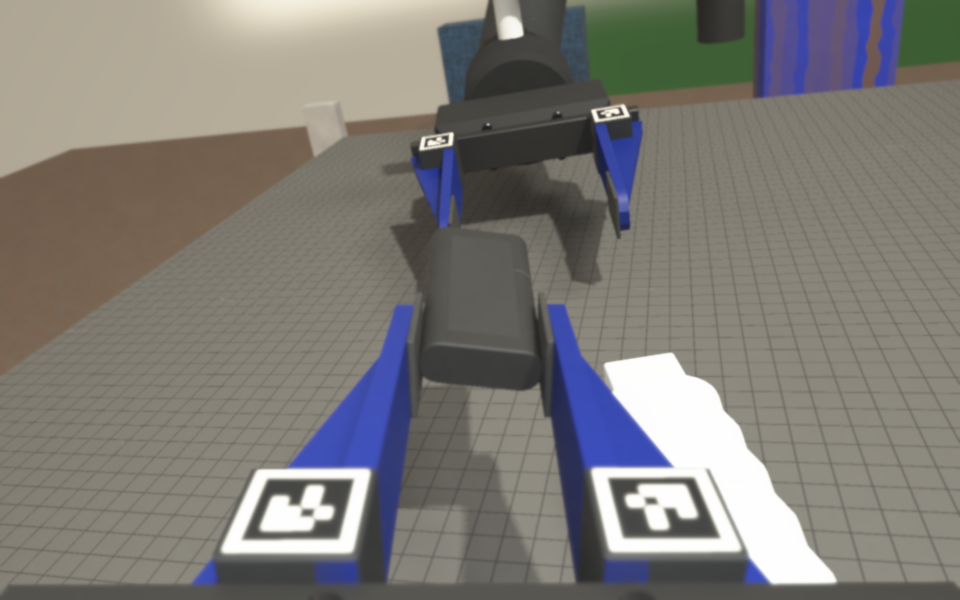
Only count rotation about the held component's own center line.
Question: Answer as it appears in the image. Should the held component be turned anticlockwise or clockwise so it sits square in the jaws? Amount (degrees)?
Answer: 8 deg anticlockwise
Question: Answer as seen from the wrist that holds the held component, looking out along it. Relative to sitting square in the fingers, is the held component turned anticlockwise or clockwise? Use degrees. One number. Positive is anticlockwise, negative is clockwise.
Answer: -8
